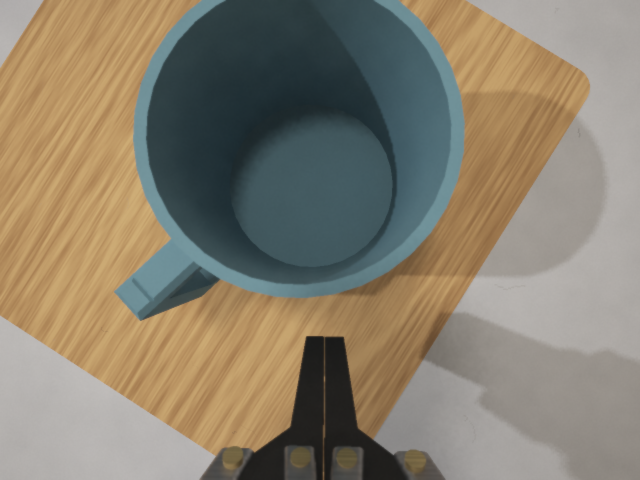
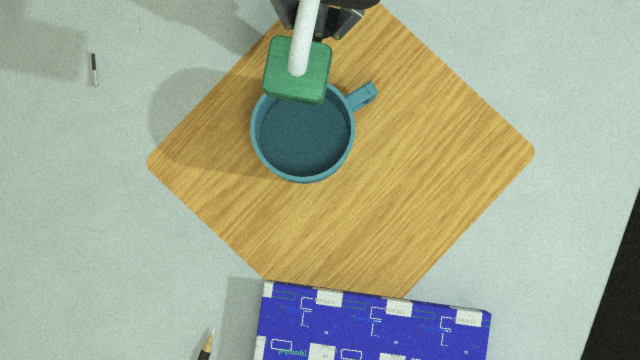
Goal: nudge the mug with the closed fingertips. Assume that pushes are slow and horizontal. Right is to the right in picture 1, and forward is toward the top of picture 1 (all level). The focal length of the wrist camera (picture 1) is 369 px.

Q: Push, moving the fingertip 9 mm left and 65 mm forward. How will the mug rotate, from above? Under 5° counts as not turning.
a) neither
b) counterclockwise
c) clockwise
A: a

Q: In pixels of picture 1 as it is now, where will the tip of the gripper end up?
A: (298, 181)

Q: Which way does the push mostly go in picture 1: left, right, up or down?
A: up
